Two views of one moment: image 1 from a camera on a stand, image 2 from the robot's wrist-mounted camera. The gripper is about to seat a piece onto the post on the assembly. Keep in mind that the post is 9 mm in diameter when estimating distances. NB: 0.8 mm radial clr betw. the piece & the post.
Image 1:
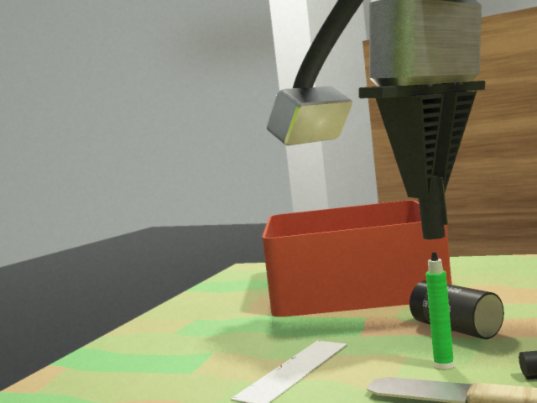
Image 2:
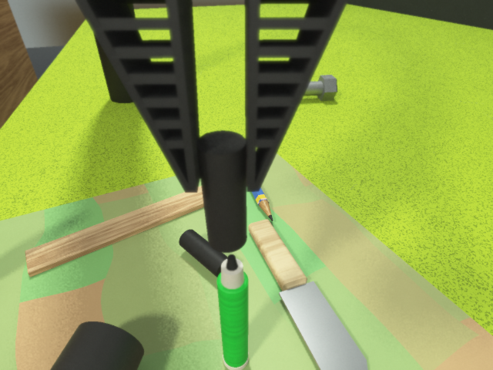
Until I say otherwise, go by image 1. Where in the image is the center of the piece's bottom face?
(434, 237)
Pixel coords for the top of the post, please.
(433, 252)
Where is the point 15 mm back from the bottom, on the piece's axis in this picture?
(431, 213)
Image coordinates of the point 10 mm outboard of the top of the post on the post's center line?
(432, 236)
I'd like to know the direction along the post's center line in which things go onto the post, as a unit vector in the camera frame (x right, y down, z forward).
[0.12, 0.99, 0.10]
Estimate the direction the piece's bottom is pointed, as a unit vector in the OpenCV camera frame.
[0.13, 0.99, 0.07]
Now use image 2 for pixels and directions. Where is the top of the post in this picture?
(231, 257)
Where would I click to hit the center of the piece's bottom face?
(227, 238)
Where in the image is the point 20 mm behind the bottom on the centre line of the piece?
(224, 193)
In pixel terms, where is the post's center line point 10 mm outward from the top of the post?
(230, 237)
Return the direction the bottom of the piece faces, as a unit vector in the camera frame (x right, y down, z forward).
[0.02, 0.80, 0.60]
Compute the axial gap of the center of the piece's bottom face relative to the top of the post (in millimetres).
9.2
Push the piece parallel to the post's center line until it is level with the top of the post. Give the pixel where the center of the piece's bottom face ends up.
(228, 256)
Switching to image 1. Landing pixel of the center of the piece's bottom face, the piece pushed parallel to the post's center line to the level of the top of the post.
(435, 252)
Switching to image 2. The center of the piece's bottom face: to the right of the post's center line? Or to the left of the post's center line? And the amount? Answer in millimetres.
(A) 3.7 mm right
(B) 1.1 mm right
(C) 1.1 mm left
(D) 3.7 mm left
C
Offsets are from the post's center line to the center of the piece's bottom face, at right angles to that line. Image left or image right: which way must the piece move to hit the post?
Image right
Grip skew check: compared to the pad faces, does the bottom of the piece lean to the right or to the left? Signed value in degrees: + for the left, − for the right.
-1.1
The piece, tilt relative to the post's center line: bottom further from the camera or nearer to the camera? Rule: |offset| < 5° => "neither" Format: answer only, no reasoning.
neither
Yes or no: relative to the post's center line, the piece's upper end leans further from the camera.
no
